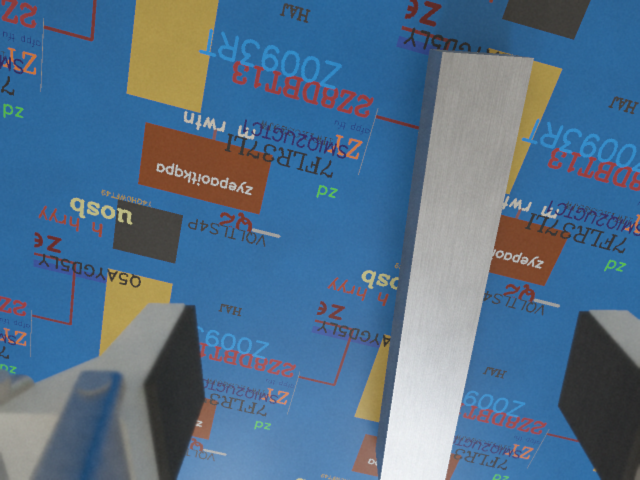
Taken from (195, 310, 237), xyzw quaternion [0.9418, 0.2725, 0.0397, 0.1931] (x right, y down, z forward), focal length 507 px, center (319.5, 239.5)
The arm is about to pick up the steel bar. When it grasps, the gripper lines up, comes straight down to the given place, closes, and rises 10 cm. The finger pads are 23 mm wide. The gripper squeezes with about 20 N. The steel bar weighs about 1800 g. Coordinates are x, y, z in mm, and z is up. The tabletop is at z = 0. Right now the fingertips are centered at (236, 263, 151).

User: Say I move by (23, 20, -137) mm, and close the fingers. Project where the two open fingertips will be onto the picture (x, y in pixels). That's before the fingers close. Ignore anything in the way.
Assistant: (342, 164) and (509, 165)

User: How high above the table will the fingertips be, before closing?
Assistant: 14 mm

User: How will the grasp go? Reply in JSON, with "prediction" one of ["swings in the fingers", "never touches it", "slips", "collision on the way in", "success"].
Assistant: {"prediction": "swings in the fingers"}

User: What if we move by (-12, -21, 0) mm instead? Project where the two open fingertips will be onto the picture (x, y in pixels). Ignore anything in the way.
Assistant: (108, 395) and (455, 402)

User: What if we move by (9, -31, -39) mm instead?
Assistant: (213, 362) and (462, 367)
